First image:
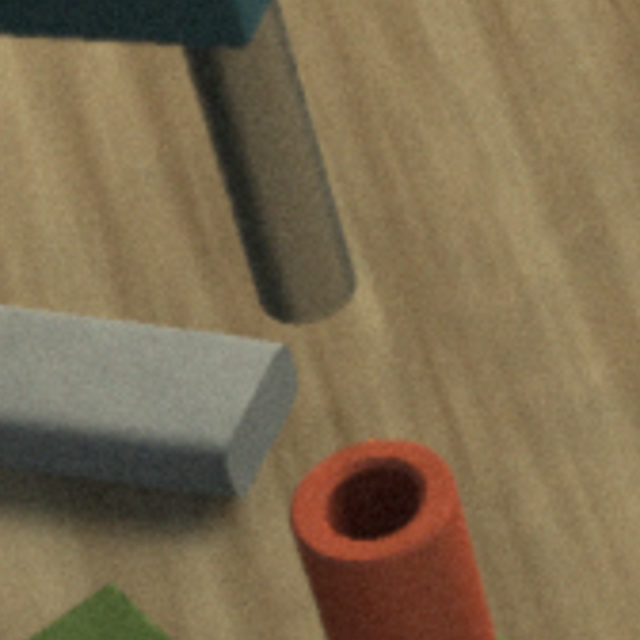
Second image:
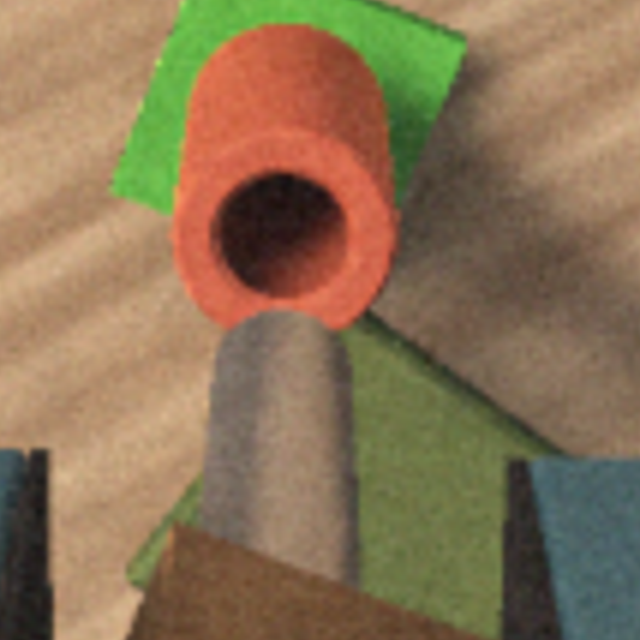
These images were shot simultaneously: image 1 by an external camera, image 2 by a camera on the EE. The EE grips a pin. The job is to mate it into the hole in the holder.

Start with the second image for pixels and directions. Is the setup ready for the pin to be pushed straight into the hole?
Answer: Yes. It's lined up and straight, so push it straight in.
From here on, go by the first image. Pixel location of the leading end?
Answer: (307, 289)
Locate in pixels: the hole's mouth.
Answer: (371, 498)
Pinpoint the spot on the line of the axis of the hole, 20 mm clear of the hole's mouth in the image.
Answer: (318, 318)
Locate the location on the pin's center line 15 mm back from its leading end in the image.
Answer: (262, 136)
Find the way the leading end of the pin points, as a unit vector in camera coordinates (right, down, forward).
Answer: [0.07, 0.74, 0.67]
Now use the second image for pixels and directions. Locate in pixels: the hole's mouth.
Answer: (284, 239)
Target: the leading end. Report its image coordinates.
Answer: (282, 375)
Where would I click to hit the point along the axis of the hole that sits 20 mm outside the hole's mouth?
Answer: (283, 352)
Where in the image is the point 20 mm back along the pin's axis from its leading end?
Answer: (279, 525)
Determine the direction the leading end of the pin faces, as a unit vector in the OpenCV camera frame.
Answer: [0.03, -0.27, 0.96]
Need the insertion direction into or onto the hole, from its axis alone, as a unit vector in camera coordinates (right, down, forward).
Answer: [0.03, -0.27, 0.96]
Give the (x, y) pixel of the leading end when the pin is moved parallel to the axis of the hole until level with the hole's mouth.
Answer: (284, 243)
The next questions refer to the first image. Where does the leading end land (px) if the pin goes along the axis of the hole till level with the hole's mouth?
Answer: (369, 498)
